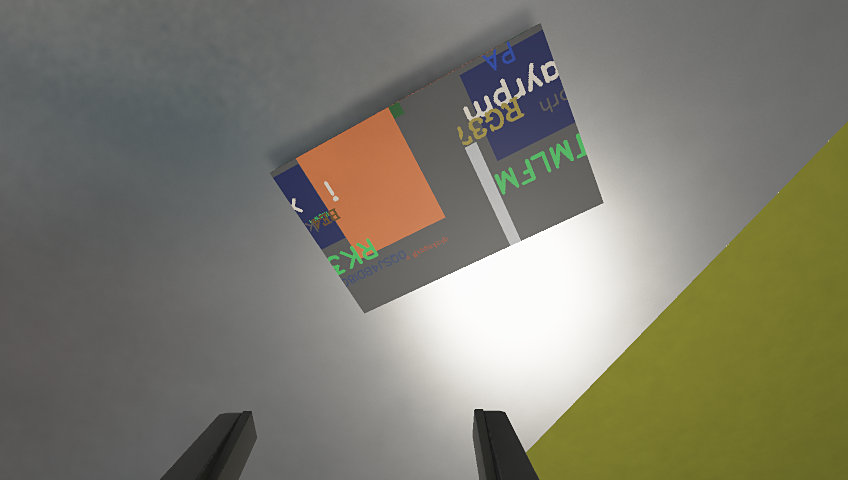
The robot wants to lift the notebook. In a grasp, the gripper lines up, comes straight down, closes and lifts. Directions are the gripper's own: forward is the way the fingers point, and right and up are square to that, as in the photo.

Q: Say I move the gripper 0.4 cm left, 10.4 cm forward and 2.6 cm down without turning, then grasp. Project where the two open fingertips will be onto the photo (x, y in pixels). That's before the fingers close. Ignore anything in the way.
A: [332, 297] and [435, 297]

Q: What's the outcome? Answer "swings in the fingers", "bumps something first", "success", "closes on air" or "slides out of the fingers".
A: closes on air

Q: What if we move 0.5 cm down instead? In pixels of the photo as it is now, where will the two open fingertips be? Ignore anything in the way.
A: [258, 438] and [471, 436]

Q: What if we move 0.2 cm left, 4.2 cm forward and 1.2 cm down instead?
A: [299, 351] and [449, 350]

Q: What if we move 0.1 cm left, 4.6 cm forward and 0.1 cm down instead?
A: [302, 320] and [452, 320]

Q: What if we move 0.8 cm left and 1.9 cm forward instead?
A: [251, 369] and [435, 367]

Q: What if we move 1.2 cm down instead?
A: [262, 458] and [470, 456]

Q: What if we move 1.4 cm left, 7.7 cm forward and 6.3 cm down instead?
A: [307, 391] and [417, 390]

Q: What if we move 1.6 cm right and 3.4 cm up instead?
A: [306, 301] and [556, 301]
